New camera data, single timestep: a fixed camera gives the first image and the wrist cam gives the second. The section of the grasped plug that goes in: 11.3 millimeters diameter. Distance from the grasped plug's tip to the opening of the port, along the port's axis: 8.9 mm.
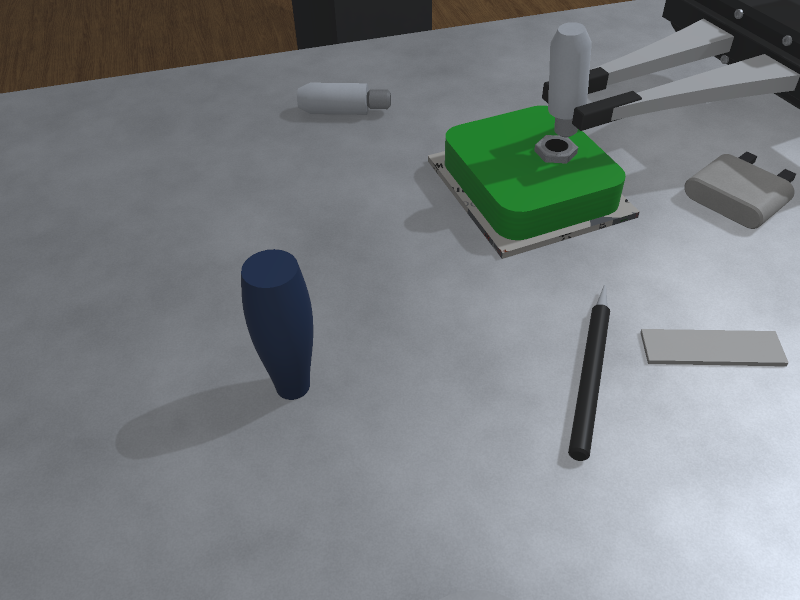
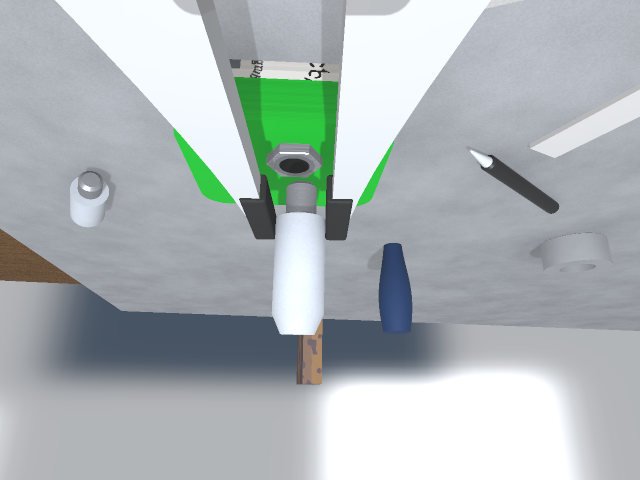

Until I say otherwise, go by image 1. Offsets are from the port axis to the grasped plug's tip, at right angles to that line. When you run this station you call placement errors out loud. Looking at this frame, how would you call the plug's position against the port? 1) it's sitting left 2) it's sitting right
2
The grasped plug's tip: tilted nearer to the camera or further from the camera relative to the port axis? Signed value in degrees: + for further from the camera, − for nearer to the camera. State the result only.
+3
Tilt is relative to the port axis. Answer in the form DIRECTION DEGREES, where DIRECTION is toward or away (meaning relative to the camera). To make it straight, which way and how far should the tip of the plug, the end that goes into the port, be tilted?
toward 3
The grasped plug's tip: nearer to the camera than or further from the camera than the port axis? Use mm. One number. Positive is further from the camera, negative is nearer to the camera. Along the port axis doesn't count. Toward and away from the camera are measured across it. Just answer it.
-1.3
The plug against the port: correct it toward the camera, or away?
away
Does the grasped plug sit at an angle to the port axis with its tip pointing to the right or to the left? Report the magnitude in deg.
right, 5°
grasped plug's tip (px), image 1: (565, 132)
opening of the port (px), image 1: (556, 145)
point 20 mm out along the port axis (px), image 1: (561, 110)
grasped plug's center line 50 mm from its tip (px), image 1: (571, 40)
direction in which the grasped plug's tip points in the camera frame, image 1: [0.11, 0.67, 0.73]
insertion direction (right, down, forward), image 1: [0.02, 0.70, 0.71]
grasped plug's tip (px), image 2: (301, 184)
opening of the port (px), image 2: (294, 166)
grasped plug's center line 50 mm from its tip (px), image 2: (297, 318)
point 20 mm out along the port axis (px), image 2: (292, 213)
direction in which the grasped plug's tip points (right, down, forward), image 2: [0.02, -0.97, 0.24]
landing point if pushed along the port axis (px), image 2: (302, 163)
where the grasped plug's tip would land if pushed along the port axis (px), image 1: (563, 147)
